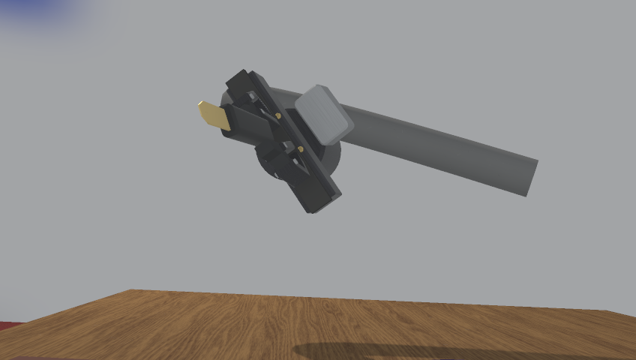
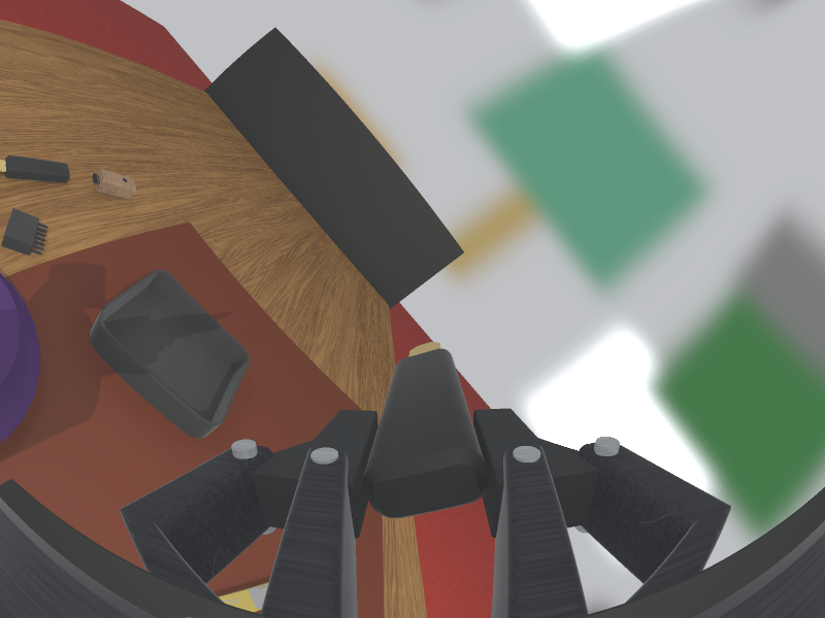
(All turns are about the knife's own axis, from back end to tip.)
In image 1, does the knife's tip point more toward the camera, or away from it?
Toward
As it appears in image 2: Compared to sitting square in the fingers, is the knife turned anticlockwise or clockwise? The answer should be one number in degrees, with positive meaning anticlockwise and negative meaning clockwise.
15.6
